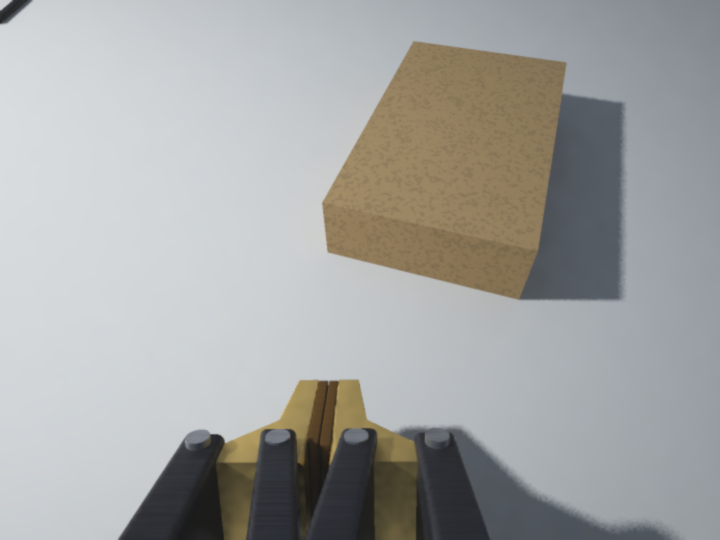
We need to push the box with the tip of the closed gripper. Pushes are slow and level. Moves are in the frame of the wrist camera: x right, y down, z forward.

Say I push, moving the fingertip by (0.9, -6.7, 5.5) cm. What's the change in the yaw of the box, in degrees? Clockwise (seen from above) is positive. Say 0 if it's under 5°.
13

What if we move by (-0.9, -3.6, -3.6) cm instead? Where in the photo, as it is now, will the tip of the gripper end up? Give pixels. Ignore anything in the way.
(268, 270)
